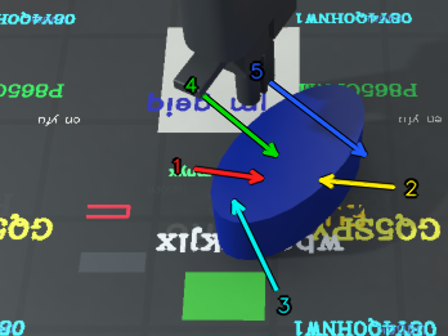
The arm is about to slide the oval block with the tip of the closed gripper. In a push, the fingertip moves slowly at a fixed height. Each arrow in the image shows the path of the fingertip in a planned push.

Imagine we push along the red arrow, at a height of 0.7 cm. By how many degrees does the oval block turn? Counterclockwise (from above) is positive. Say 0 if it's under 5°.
0
